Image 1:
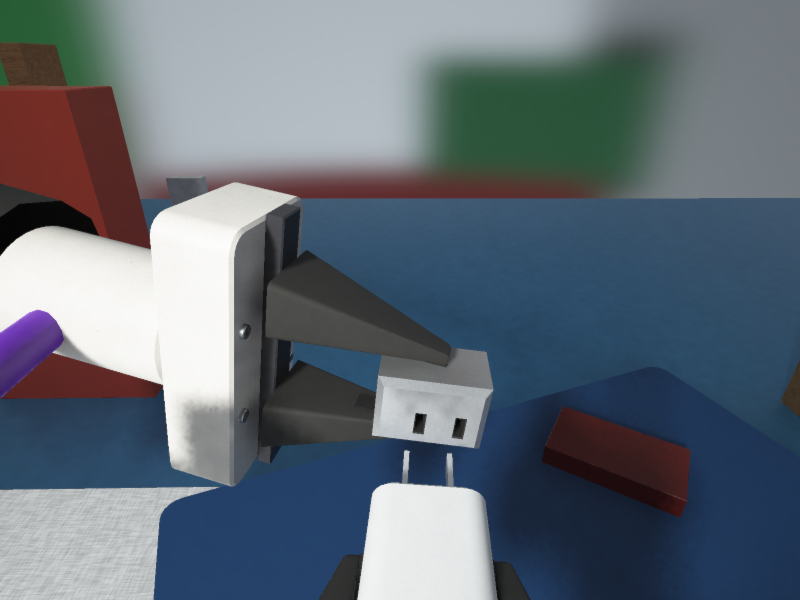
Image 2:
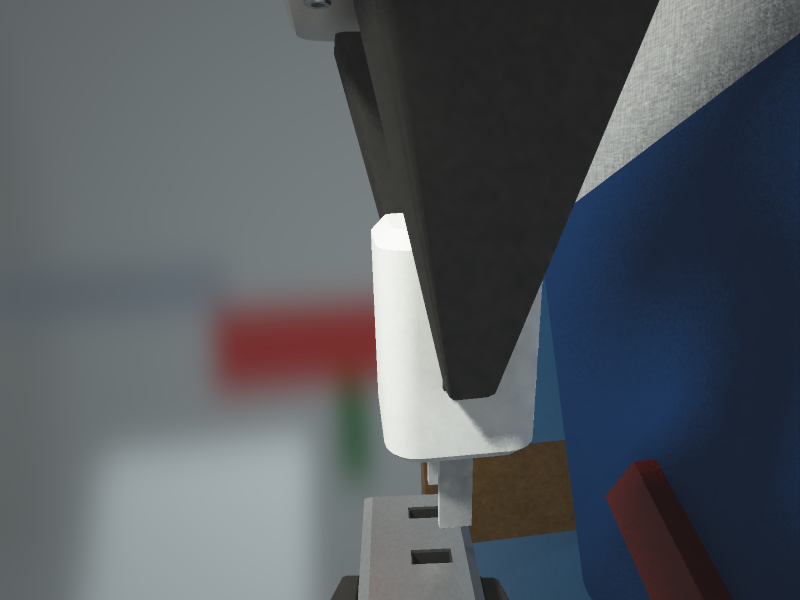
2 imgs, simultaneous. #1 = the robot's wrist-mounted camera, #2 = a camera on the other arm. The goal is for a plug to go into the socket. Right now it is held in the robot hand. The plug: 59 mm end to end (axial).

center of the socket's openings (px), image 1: x=439, y=426
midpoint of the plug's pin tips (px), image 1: x=427, y=458
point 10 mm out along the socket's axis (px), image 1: x=439, y=449
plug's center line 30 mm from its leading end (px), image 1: x=426, y=552
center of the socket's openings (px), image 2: x=428, y=532
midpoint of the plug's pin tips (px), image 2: x=448, y=502
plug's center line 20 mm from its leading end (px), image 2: x=448, y=418
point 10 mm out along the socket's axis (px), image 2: x=428, y=495
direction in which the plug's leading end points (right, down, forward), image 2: [0.03, 0.96, 0.29]
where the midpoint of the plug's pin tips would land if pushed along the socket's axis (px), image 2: x=448, y=543
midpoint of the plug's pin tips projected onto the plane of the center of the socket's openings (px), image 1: x=427, y=434
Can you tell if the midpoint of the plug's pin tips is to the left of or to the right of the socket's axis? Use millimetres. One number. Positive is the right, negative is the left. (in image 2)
4.2
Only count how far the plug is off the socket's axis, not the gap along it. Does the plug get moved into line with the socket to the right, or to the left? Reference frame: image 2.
left
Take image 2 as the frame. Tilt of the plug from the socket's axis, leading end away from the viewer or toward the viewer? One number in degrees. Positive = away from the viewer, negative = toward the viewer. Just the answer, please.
0.0
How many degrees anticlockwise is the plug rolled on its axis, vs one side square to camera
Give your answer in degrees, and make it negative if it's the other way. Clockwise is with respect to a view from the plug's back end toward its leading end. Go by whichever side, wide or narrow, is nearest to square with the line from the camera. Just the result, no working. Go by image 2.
11.9
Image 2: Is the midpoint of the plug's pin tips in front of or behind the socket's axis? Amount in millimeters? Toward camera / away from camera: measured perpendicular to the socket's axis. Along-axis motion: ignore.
in front, 2.8 mm
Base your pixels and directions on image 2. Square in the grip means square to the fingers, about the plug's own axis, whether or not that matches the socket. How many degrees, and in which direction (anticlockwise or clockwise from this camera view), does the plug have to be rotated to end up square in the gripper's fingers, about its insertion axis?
2.6°, anticlockwise
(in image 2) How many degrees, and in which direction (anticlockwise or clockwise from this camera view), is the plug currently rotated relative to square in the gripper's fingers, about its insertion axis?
2.6°, clockwise
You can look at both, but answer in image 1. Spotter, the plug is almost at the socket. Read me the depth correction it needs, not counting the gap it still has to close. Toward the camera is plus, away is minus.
+3.4 mm
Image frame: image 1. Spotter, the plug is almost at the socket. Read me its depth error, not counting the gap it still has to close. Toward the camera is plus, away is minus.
-3.4 mm
